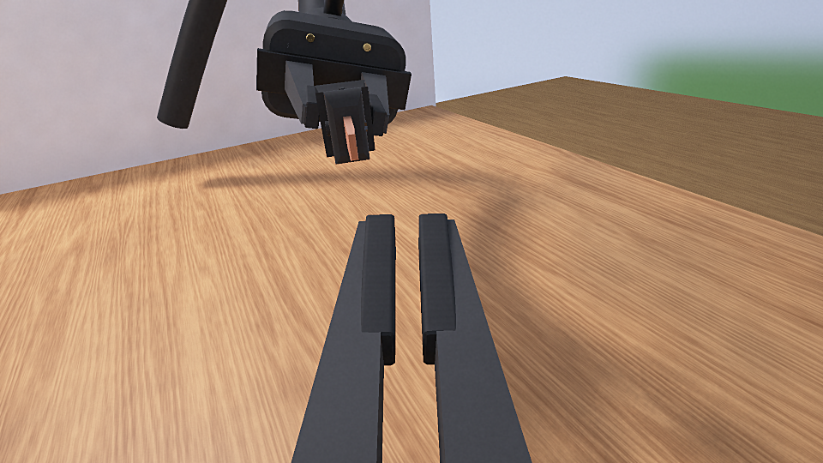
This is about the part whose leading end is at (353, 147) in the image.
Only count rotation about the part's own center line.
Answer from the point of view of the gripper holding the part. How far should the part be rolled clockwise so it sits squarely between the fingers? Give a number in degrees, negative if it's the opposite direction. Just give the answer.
-14.9
